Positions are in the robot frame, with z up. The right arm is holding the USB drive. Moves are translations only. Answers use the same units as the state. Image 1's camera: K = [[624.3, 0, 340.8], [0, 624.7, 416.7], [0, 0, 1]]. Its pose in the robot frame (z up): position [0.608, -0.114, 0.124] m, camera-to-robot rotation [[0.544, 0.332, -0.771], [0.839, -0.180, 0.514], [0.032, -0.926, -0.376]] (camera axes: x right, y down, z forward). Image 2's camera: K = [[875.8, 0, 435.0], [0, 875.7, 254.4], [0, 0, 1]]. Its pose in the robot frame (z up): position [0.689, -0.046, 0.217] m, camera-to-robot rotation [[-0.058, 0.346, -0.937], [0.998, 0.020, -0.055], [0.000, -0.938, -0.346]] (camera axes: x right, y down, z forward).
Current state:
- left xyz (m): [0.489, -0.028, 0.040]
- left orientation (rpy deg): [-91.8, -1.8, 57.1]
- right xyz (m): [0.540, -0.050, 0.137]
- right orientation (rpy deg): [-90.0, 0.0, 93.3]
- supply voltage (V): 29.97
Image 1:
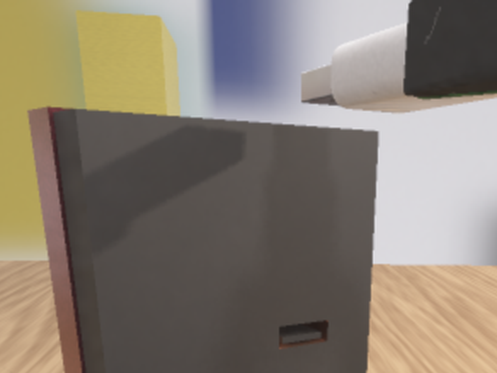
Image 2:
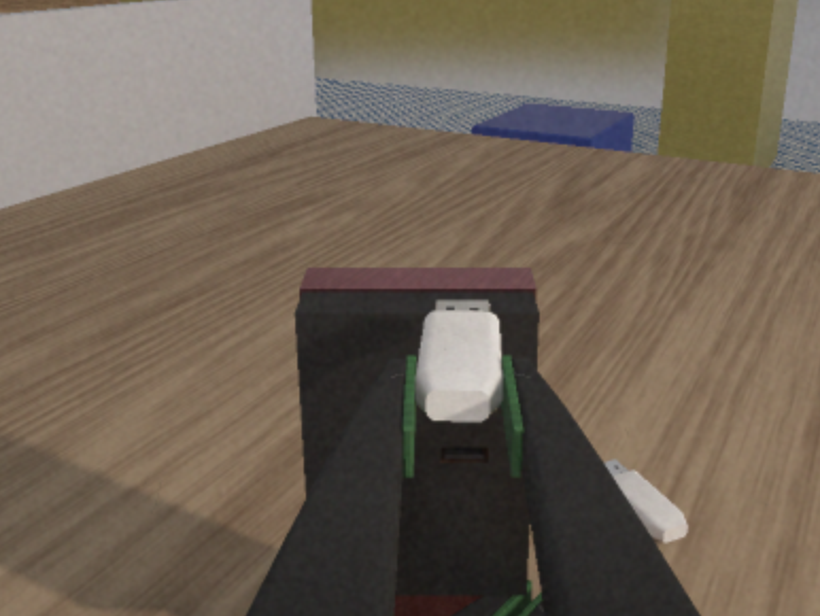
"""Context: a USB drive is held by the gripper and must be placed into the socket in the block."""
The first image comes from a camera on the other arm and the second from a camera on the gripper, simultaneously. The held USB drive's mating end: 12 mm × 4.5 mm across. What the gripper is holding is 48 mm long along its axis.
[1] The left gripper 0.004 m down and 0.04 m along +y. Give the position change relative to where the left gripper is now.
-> [0.000, 0.040, -0.004]
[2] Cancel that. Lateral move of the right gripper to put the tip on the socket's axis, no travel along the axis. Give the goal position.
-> [0.540, -0.049, 0.092]
